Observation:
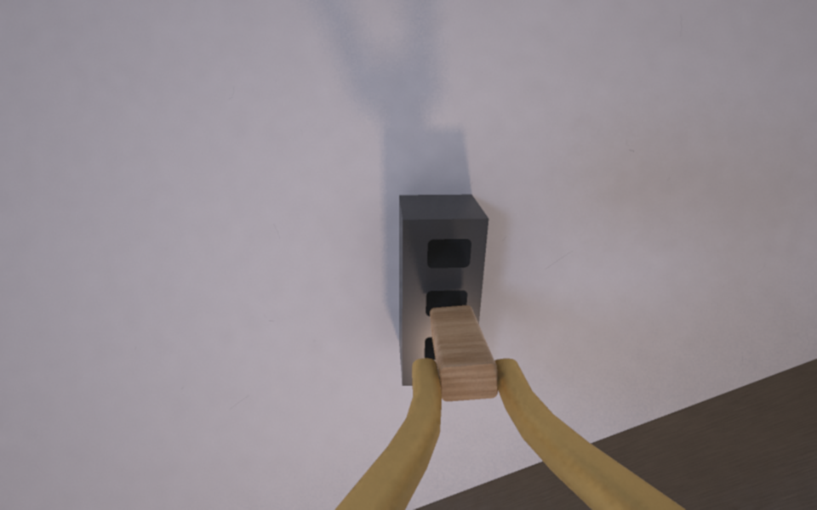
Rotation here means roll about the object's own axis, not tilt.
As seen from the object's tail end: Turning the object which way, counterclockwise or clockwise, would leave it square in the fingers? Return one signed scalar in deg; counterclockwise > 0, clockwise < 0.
-5.0
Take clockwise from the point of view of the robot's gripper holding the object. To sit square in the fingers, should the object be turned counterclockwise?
no
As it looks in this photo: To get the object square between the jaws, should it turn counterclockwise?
no
